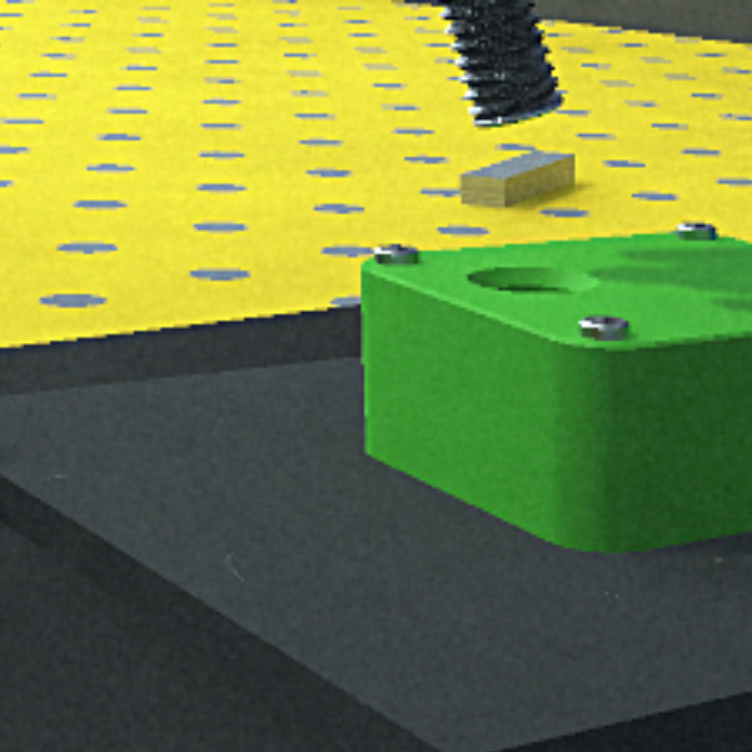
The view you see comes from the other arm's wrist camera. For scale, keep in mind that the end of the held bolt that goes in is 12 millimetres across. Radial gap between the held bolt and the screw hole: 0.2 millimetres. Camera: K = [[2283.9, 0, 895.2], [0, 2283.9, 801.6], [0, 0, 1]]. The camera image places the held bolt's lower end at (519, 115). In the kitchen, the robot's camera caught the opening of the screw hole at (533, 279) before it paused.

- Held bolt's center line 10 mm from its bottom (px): (495, 32)
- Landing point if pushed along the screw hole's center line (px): (520, 272)
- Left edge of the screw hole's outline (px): (483, 278)
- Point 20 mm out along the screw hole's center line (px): (533, 113)
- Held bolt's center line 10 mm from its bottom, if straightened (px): (519, 29)

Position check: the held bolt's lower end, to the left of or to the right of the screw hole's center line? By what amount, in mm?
1.6 mm left

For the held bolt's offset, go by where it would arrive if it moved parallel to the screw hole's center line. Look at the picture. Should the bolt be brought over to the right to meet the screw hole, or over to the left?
right
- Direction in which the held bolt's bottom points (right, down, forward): [0.21, 0.87, 0.45]
